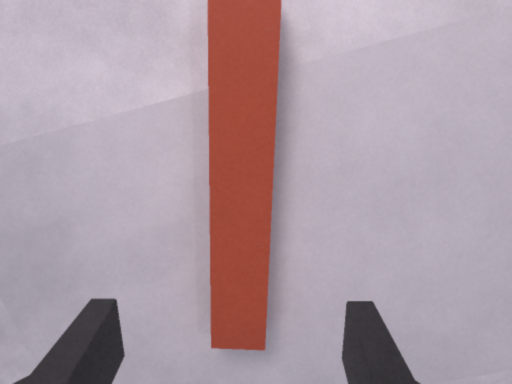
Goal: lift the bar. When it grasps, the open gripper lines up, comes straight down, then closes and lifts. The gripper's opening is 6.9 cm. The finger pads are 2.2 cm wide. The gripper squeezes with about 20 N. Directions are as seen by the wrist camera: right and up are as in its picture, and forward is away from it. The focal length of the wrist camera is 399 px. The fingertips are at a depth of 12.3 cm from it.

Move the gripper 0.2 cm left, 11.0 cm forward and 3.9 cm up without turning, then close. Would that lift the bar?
No

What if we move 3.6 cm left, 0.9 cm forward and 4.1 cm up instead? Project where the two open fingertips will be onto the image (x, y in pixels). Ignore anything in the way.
(22, 195) and (228, 196)

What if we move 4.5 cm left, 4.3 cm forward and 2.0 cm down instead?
(49, 339) and (213, 341)

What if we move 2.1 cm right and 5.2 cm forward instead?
(207, 288) and (365, 289)

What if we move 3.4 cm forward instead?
(149, 299) and (325, 301)

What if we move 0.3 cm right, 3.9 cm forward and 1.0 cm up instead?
(160, 272) and (329, 273)
